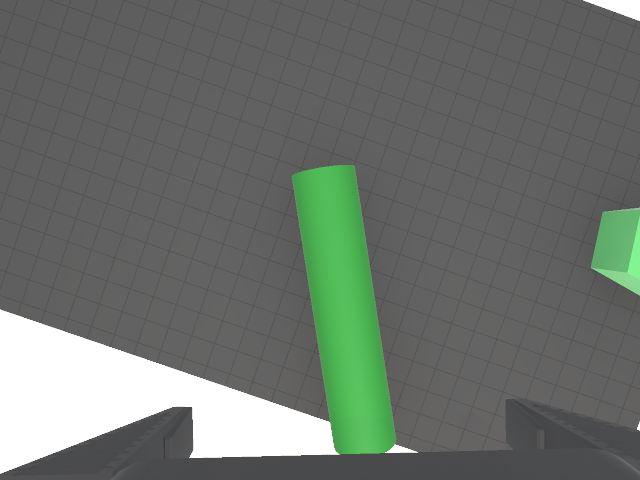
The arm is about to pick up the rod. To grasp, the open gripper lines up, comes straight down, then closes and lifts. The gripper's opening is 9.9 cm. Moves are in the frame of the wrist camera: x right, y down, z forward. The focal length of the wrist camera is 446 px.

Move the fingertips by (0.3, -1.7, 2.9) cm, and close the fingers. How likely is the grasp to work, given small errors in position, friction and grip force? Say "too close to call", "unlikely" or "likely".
unlikely

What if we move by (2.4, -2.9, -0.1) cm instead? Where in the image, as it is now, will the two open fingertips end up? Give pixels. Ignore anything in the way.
(270, 336) and (584, 329)
